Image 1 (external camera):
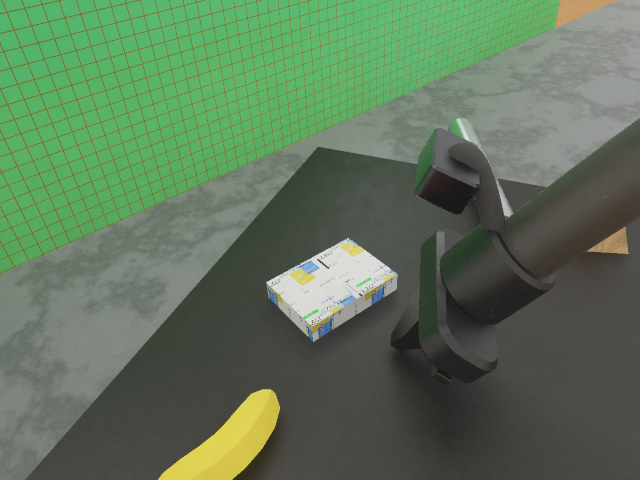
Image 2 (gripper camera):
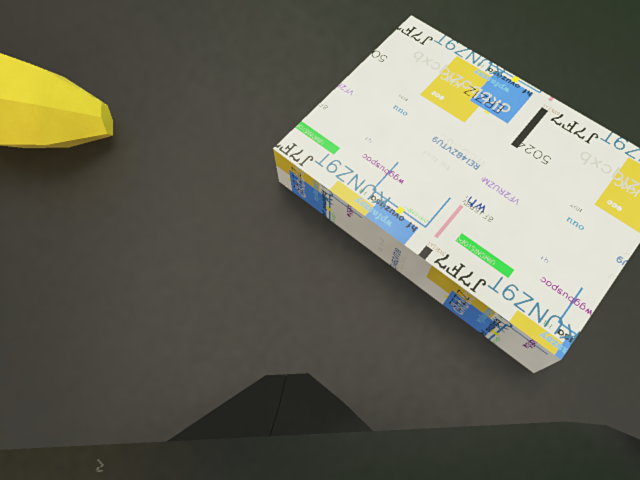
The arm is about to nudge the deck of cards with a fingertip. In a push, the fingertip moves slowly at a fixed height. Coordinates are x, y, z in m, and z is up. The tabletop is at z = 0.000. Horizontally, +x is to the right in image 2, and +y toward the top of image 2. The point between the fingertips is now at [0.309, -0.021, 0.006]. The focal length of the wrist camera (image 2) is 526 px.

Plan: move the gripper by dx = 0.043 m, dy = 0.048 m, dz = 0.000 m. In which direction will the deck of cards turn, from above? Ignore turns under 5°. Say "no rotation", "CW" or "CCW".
no rotation

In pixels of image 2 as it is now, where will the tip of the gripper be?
[442, 214]
